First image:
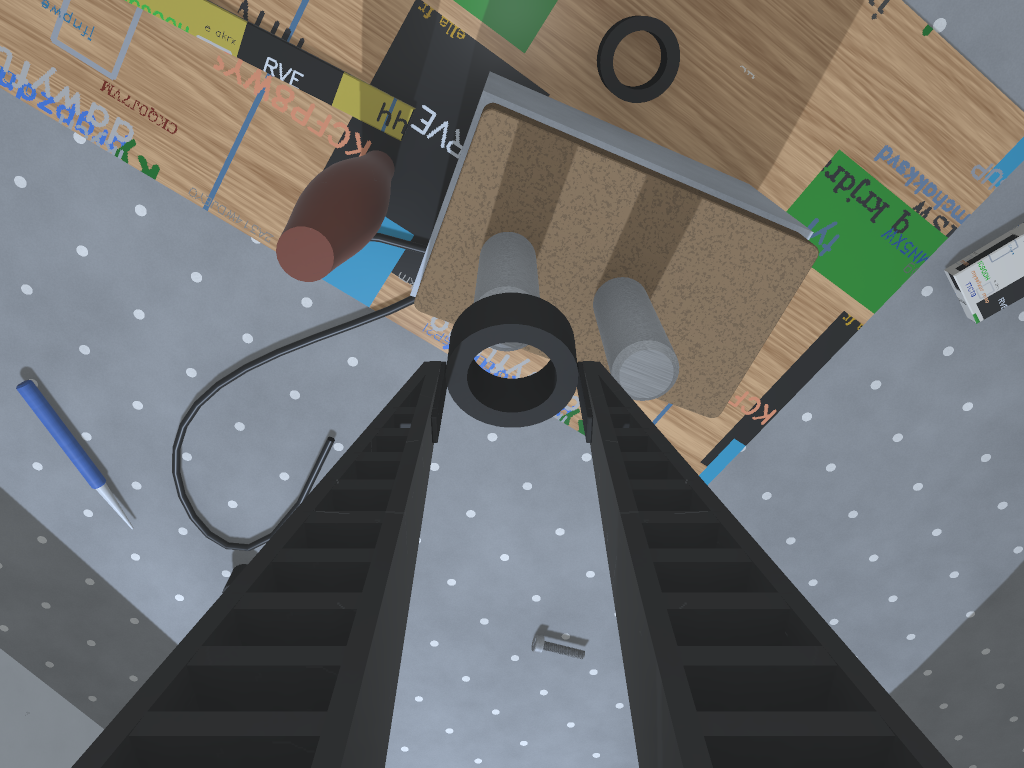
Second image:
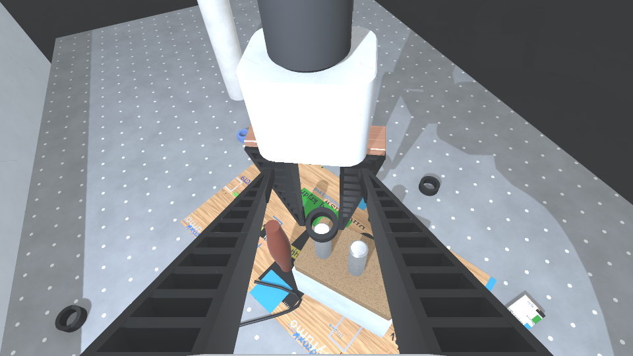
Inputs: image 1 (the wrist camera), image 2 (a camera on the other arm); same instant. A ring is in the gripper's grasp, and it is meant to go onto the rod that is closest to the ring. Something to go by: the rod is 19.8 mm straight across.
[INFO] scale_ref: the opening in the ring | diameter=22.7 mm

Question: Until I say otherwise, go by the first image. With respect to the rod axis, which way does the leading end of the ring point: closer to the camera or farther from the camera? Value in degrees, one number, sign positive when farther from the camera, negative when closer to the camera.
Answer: -12
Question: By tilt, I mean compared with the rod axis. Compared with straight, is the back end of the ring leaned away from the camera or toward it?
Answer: Away from the camera
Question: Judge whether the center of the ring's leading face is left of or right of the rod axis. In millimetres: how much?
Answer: 1.5 mm right
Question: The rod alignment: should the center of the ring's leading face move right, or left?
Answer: left
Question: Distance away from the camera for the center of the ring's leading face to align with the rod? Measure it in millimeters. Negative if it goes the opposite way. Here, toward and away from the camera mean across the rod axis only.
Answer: -1.9
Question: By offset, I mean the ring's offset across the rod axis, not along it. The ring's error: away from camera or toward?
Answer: Away from the camera.
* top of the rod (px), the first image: (506, 322)
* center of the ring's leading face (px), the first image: (512, 345)
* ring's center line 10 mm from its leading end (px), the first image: (512, 368)
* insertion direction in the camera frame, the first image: [0.00, -0.46, 0.89]
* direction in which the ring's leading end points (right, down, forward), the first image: [0.00, -0.63, 0.78]
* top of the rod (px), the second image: (321, 230)
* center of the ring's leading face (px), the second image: (322, 226)
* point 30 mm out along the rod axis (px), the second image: (320, 216)
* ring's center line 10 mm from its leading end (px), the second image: (321, 223)
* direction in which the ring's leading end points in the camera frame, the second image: [0.08, 0.42, 0.90]
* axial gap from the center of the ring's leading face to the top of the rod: 11.4 mm
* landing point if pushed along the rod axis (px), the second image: (322, 231)
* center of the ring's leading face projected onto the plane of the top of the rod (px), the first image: (512, 328)
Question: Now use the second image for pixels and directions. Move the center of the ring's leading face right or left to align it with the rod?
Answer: left
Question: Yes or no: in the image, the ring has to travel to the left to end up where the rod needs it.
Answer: Yes
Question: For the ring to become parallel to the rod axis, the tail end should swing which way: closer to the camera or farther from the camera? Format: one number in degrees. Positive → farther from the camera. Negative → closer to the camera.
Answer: 11
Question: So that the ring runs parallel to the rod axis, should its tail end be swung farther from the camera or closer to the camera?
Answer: farther
